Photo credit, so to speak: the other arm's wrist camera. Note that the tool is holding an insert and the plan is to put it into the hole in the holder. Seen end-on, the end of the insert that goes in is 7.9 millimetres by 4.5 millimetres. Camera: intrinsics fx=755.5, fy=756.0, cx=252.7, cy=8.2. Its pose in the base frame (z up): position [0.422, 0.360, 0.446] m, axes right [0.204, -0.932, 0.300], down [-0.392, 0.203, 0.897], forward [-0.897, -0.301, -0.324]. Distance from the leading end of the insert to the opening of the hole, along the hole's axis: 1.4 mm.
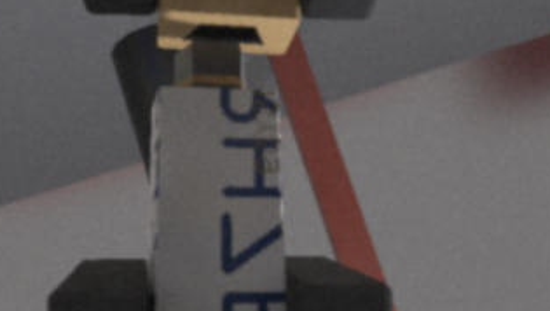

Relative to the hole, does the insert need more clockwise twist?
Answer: No.
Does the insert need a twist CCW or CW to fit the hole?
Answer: It needs a 5° twist CCW.
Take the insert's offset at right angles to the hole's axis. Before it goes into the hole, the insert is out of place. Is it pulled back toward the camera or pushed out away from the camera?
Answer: Pushed out
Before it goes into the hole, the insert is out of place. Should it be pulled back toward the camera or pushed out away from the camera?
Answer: Pulled back
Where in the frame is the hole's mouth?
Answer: [225, 34]
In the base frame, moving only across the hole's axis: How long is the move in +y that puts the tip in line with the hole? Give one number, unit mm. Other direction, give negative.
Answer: -1
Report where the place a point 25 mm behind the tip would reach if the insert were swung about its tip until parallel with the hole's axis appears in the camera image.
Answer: [203, 295]
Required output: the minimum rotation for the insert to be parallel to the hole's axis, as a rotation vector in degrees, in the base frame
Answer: [-2, 0, 0]
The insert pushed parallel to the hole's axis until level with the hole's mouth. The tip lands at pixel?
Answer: [213, 36]
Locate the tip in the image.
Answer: [213, 48]
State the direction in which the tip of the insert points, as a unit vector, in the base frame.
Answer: [0.01, -0.28, -0.96]
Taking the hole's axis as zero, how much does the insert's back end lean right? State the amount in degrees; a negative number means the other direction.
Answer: 2
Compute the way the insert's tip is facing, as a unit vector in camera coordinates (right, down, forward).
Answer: [-0.02, -0.92, 0.39]
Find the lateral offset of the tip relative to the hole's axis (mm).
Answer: 2 mm
